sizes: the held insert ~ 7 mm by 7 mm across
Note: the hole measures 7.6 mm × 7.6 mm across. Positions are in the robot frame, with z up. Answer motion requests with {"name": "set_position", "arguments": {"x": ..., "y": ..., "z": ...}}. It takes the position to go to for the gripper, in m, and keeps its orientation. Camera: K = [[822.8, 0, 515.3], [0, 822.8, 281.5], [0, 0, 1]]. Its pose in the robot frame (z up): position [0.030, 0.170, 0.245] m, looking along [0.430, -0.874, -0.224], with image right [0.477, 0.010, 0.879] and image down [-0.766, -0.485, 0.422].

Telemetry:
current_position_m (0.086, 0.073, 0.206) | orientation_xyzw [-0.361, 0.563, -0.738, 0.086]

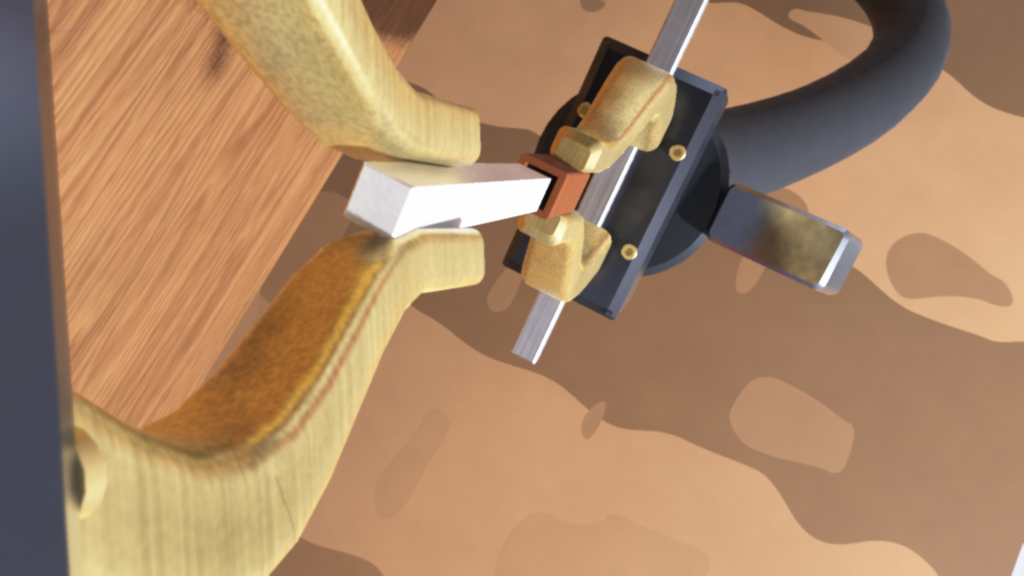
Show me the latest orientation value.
[-0.361, 0.563, -0.738, 0.086]

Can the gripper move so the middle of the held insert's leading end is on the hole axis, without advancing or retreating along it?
{"name": "set_position", "arguments": {"x": 0.086, "y": 0.073, "z": 0.206}}
